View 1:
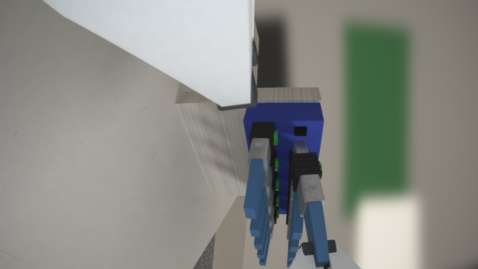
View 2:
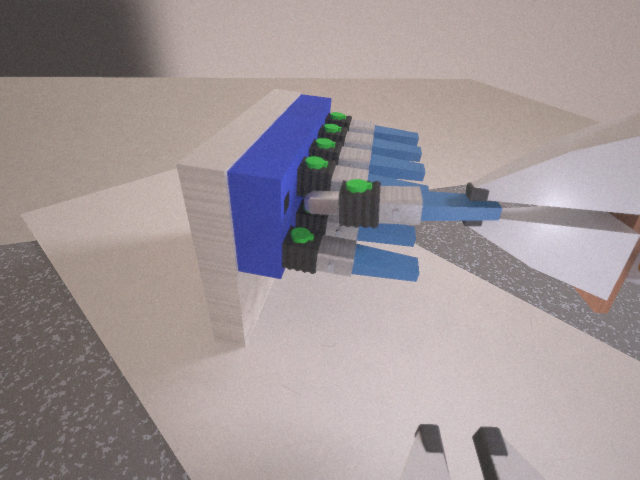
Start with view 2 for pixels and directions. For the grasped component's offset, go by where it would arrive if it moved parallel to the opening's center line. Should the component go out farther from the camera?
No

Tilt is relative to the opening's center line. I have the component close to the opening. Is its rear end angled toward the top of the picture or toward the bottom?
Top

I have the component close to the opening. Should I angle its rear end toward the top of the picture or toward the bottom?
Bottom

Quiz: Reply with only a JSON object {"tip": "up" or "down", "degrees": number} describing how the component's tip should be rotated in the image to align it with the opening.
{"tip": "up", "degrees": 7}

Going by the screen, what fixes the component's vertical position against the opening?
Bring it lower

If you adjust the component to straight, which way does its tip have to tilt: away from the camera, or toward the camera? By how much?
Toward the camera, 4 degrees
